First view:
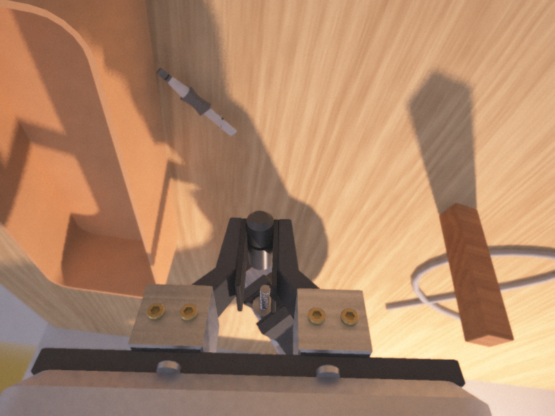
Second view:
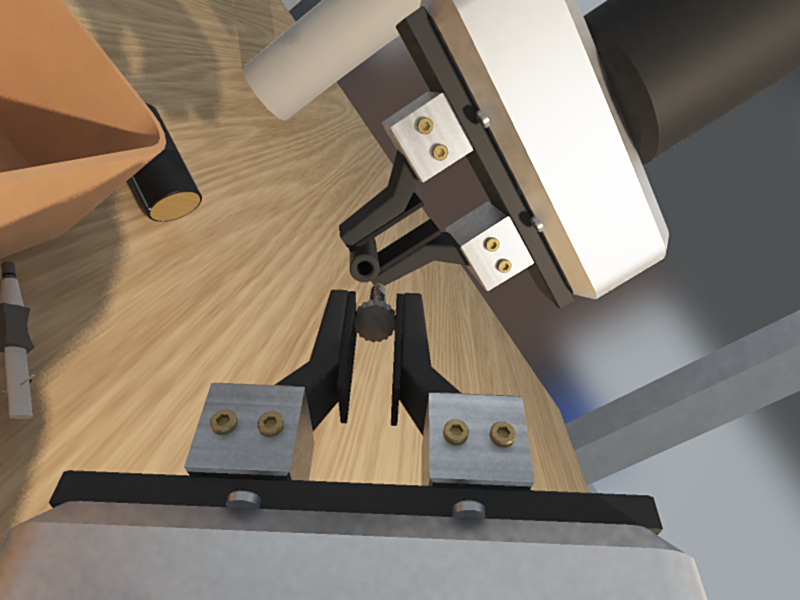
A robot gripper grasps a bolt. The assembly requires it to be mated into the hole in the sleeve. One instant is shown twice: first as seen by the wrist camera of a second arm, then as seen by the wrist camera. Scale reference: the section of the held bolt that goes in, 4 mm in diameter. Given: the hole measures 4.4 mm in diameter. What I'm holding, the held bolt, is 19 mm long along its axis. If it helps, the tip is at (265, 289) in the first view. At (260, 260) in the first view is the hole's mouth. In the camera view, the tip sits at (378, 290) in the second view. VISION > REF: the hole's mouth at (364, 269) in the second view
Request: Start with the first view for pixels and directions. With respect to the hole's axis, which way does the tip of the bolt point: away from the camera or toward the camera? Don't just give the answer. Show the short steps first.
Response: Tip at (265, 289)
10 mm back along its center line: (264, 299)
If it were straight, that would be at (265, 301)
The difference has a component of 1.9 px away from the camera
At about 2.25 px/mm, that's 1.9 / 2.25 = 0.8 mm
Its back end leans asin(0.8 / 10) = 5° that way, so its tip points toward the camera
=> Toward
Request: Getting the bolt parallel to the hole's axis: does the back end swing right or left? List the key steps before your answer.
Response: Tip at (265, 289)
10 mm back along its center line: (264, 299)
If it were straight, that would be at (265, 301)
The difference has a component of 1.0 px left
At about 2.46 px/mm, that's 1.0 / 2.46 = 0.4 mm
Its back end leans asin(0.4 / 10) = 2° that way, so its tip points right
=> Right
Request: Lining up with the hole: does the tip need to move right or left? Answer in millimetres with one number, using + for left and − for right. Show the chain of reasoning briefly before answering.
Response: Tip at (265, 289), hole at (260, 260)
Gap along the axis ≈ 15.5 mm
Pushed straight in, it lands at (265, 267)
Its miss has a component of 4.3 px right
Scale that way ≈ 2.81 px/mm
Offset = 4.3 / 2.81 = 1.5 mm
=> 1.5
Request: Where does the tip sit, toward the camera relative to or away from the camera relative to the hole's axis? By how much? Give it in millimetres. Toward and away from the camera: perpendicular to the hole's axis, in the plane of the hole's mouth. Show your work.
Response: The first view: tip at (265, 289), hole at (260, 260)
The second view: tip at (378, 290), hole at (364, 269)
Let g be the gap along the axis, d the offset away from the first view's camera, and s the offset to the right in the first view
s ≈ 1.5 mm
In the first view it looks 11.0 mm out along the axis: 0.55 g - 0.83 d + 0.01 s = 11.0
In the second view it looks 5.6 mm out along the axis: 0.36 g + 0.42 d + 0.83 s = 5.6
Solving: g = 15.5 mm, d = -2.9 mm
=> Toward, 2.9 mm
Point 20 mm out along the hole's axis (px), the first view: (261, 288)
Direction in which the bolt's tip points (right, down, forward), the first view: [0.07, -0.60, -0.80]
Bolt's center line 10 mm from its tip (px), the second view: (376, 306)
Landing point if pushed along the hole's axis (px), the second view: (376, 268)
